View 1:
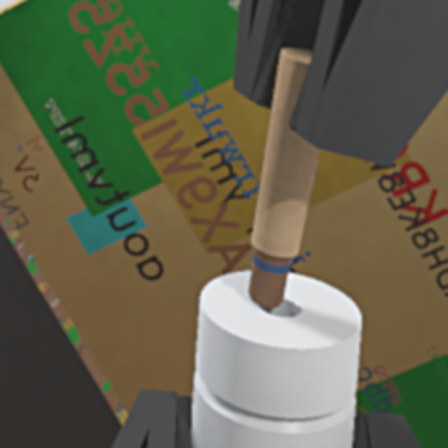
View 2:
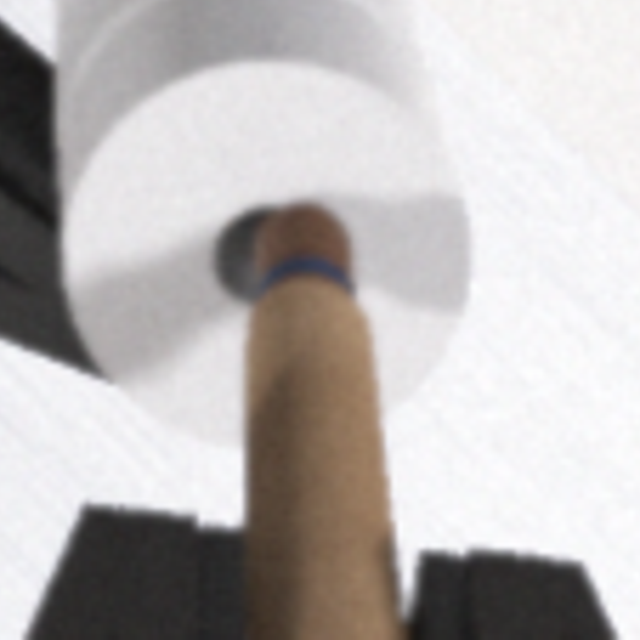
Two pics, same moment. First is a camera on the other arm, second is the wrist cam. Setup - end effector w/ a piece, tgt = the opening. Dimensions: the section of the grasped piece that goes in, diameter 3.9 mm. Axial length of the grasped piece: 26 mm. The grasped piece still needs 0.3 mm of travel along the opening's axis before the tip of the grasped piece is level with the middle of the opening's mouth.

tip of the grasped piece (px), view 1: (264, 299)
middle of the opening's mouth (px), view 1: (280, 306)
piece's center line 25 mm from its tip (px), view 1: (308, 65)
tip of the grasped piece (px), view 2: (303, 238)
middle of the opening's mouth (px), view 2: (268, 258)
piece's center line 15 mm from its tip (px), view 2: (318, 517)
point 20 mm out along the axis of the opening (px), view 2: (321, 604)
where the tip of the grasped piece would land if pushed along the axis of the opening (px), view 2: (302, 234)
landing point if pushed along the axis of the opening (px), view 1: (264, 302)
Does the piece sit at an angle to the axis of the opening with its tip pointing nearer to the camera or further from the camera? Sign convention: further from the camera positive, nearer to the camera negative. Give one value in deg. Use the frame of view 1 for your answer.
0
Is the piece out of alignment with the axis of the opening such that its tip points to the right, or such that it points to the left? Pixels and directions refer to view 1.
left
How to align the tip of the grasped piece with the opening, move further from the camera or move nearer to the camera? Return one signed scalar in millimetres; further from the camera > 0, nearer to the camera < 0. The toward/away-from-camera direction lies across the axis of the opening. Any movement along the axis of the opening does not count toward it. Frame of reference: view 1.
-0.5
